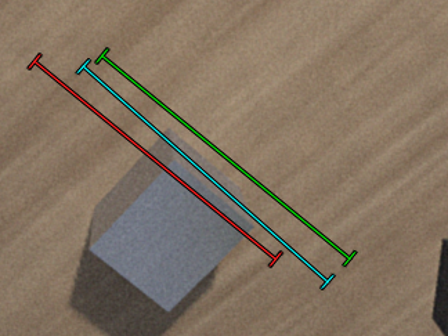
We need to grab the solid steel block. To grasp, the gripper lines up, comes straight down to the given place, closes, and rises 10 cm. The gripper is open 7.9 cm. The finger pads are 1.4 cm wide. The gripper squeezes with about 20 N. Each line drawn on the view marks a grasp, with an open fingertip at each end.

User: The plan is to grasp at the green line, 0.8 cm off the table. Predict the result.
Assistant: It's held firmly, and lifts cleanly.
